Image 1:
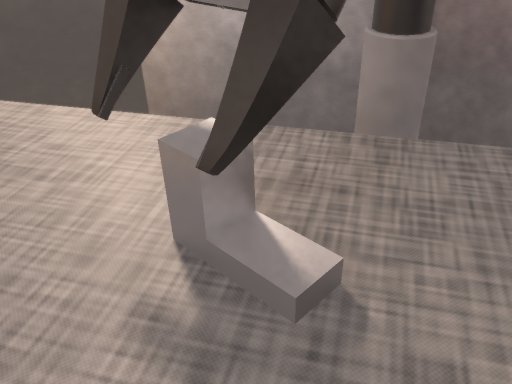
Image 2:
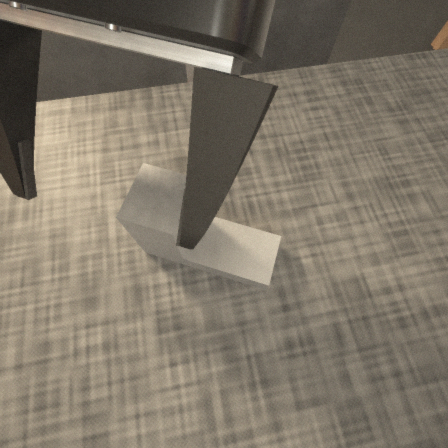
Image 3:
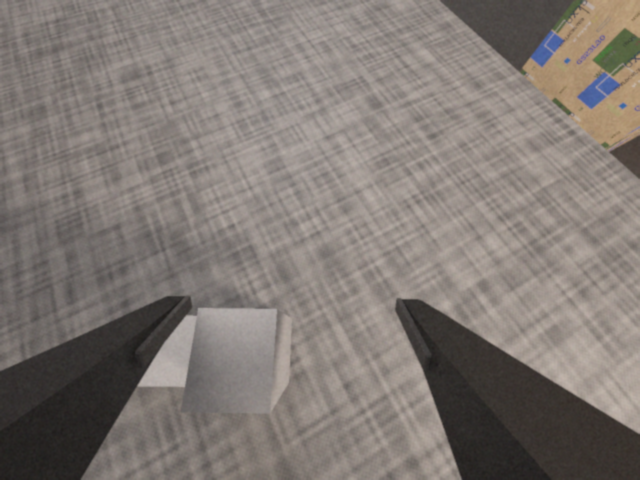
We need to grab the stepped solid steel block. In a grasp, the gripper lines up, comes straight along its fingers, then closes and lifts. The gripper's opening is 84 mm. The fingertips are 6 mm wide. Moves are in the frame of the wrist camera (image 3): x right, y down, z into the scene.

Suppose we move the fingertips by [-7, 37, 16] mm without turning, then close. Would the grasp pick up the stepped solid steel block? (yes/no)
yes
